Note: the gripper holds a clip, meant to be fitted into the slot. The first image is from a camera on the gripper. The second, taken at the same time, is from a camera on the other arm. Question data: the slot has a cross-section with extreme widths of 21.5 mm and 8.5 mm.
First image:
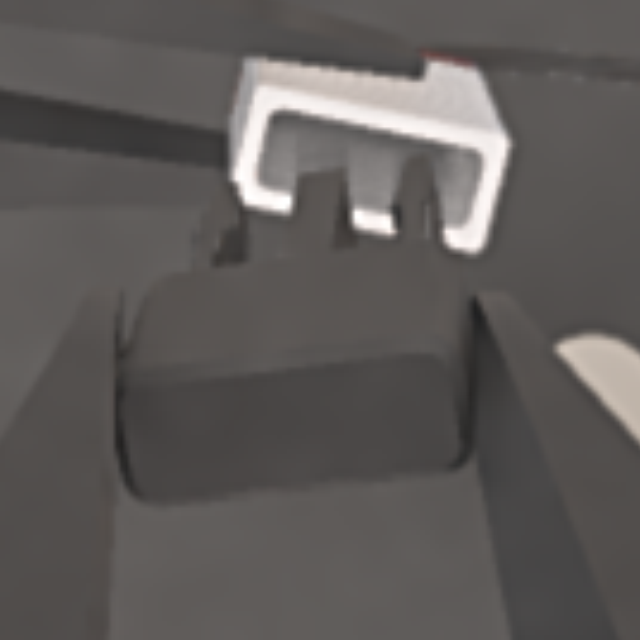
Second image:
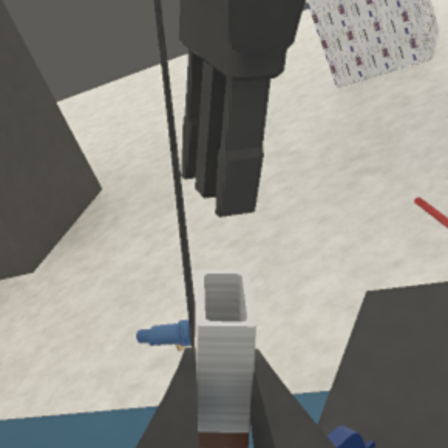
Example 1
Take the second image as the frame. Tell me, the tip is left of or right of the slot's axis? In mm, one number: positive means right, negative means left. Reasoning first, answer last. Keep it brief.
Tip at (216, 193), slot at (224, 296)
Gap along the axis ≈ 25.2 mm
Pushed straight in, it lands at (212, 309)
Its miss has a component of 11.2 px left
Scale that way ≈ 4.82 px/mm
Offset = 11.2 / 4.82 = 2.3 mm
So: -2.3

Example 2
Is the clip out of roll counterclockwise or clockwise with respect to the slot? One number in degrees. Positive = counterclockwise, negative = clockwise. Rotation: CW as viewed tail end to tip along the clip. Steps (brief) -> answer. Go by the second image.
Across its tip, its midline runs from (198, 195) to (234, 190)
Matched to the slot, that would run from (197, 192) to (236, 194)
So it's rolled about 23° counterclockwise
So: +23

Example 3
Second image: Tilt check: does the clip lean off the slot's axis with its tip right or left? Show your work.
Tip at (216, 193)
20 mm back along its center line: (225, 89)
If it were straight, that would be at (220, 86)
The difference has a component of 5.7 px right
At about 5.7 px/mm, that's 5.7 / 5.7 = 1.0 mm
Its tail end leans asin(1.0 / 20) = 3° that way, so its tip points left
So: left

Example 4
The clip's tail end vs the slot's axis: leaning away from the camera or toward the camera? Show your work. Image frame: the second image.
If it were straight, the clip would be seen about 69° from end-on
It's seen about 64° from end-on
Its tail end leans 69 - 64 = 5° toward the camera, so its tip points away from the camera
So: toward

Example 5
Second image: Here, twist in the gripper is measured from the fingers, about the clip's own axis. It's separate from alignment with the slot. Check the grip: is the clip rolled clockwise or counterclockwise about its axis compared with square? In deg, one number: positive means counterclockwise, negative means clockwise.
+11

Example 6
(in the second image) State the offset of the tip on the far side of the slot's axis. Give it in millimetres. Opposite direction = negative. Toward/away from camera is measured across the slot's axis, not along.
-5.8

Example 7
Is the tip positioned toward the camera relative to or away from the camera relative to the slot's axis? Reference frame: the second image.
toward

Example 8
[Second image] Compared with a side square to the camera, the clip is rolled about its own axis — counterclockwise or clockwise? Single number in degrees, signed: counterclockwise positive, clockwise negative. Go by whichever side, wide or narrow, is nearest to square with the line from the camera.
+26
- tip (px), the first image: (328, 209)
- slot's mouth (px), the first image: (369, 169)
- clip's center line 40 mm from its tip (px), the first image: (294, 392)
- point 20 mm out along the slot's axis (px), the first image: (382, 233)
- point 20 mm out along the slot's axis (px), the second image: (228, 207)
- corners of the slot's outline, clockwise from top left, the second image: (203, 273), (241, 273), (248, 322), (205, 321)
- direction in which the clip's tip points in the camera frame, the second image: [-0.04, 0.83, 0.55]
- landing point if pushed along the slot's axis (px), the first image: (317, 131)
